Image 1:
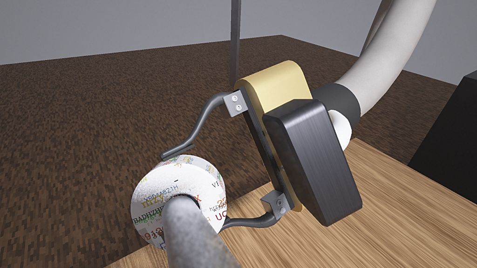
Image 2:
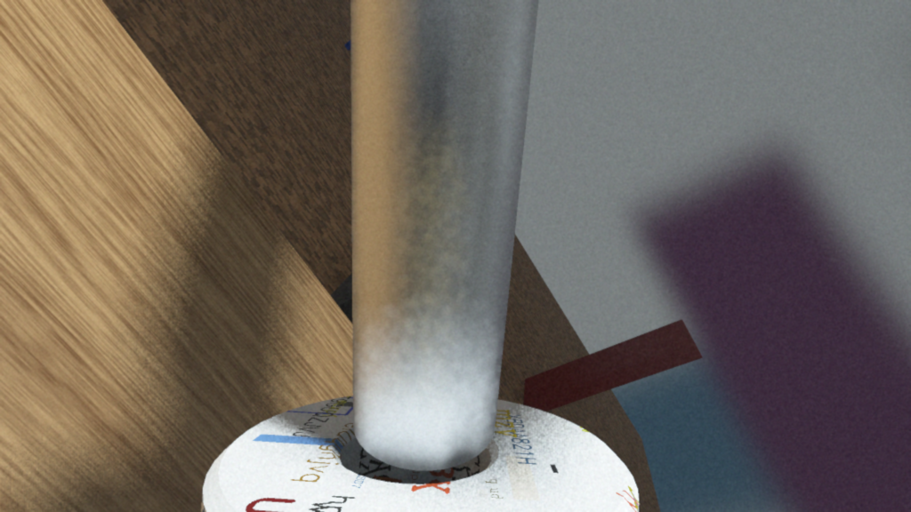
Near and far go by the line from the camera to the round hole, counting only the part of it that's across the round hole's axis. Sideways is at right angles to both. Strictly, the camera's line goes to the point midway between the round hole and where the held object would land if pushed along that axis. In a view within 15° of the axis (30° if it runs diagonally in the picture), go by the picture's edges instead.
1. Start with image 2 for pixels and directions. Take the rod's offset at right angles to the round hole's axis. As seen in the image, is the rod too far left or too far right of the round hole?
Too far right
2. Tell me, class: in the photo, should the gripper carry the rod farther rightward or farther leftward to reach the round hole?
It should carry it farther leftward.
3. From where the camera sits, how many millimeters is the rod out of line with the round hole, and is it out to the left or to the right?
1.1 mm, to the right
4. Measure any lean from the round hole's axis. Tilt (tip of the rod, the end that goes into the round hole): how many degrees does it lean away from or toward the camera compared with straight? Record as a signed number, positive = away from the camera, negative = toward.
19°
